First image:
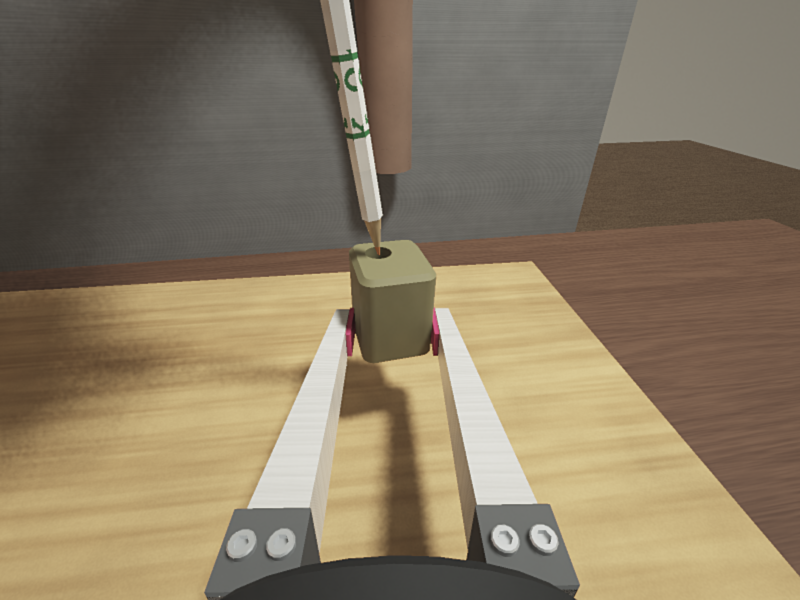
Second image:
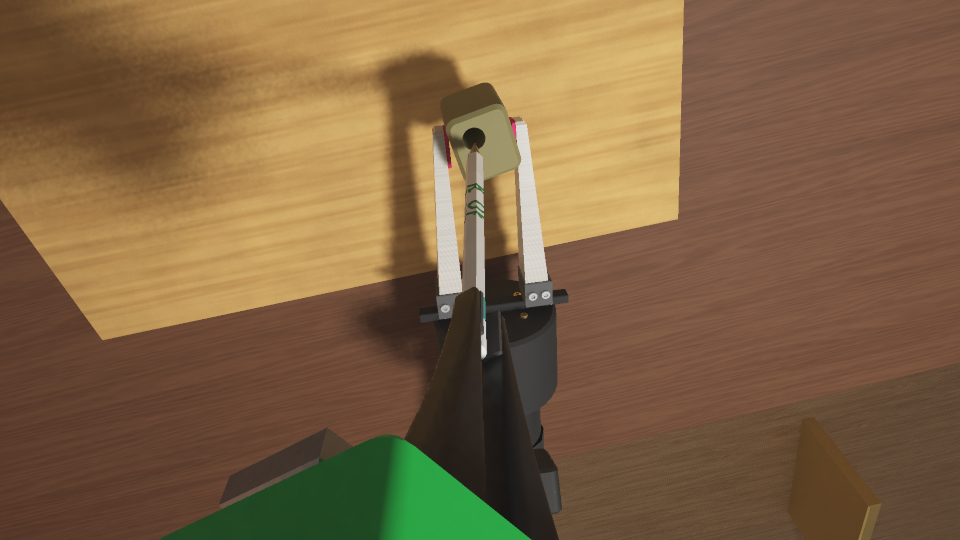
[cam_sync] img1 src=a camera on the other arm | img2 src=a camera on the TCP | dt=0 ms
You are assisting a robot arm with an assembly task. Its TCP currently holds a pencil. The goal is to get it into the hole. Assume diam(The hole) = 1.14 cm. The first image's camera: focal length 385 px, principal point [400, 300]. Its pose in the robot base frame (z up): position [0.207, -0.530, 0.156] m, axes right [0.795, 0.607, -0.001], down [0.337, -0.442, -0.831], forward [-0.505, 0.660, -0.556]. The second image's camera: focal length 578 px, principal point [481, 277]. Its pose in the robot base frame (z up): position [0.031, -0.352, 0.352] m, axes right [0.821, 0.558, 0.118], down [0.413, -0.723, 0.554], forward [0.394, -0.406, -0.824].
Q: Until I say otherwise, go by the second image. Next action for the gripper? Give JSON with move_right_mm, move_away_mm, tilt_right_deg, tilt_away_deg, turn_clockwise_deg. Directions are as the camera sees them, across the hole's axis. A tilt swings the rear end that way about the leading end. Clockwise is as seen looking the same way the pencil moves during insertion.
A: {"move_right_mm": 0.4, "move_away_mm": -2.3, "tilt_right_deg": 9, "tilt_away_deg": -1, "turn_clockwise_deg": 0}
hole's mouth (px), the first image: [378, 252]
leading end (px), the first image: [378, 254]
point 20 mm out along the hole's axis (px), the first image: [377, 206]
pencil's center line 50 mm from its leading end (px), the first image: [356, 127]
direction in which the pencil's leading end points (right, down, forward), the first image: [0.12, 0.79, 0.60]
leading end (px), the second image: [474, 143]
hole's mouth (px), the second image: [473, 138]
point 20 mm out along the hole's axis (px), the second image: [479, 154]
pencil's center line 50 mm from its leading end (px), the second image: [474, 194]
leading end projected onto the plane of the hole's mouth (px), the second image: [474, 143]
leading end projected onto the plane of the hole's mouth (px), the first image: [378, 255]

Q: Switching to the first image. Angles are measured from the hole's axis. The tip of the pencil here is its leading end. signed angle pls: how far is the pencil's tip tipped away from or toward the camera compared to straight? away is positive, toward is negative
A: +3.2°

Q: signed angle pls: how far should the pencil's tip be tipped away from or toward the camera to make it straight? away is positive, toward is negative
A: -3.2°
